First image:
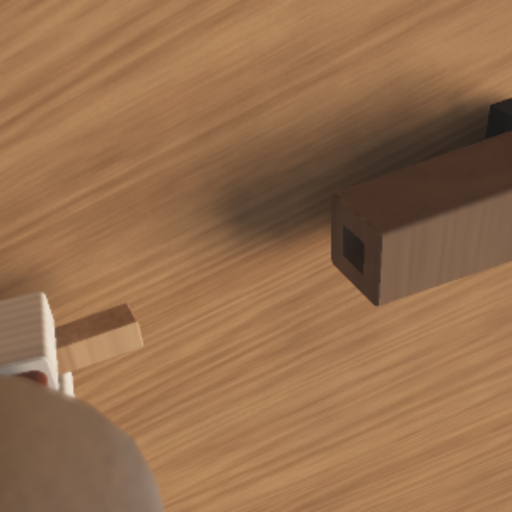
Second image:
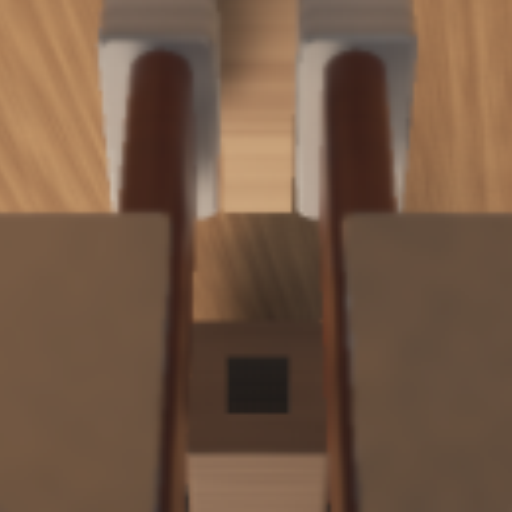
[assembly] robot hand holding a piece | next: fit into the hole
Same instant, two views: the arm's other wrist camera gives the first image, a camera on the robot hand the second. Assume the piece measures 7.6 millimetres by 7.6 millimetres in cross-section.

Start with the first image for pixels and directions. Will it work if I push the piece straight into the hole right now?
Yes. It's lined up and straight, so guide it straight in.
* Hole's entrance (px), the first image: x=353, y=250
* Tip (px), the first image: x=136, y=324
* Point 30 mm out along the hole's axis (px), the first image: x=223, y=294
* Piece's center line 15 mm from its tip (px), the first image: x=73, y=345
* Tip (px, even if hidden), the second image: x=257, y=186
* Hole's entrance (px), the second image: x=258, y=384
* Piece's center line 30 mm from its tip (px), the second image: x=257, y=26
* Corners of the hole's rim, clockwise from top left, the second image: x=227, y=356, x=289, y=356, x=290, y=414, x=226, y=414
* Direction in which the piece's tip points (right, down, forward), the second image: [0.00, 0.62, 0.78]
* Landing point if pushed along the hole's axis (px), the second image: x=257, y=382
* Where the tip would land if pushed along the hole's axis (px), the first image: x=352, y=249
